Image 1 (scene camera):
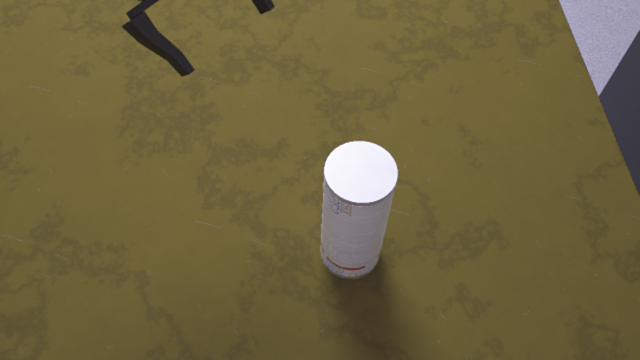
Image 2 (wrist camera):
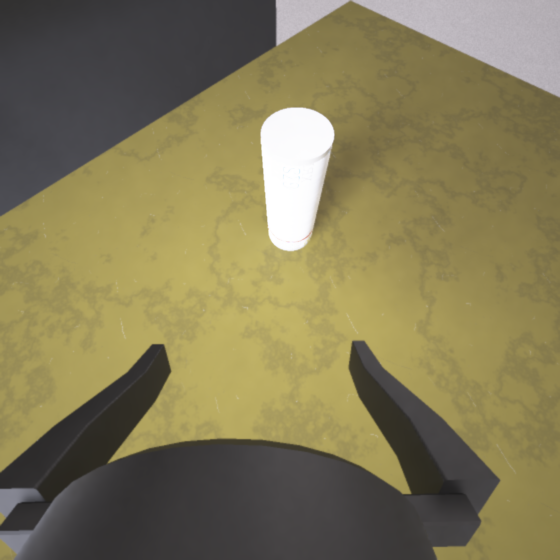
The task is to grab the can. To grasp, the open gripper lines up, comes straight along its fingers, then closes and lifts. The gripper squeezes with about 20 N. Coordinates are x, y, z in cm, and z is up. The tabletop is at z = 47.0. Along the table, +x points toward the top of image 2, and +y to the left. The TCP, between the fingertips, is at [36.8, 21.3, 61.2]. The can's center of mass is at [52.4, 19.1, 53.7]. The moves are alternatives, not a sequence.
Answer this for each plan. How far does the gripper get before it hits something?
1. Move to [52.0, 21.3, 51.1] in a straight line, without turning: About 16.1 cm
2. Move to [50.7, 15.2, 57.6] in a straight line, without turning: About 14.2 cm
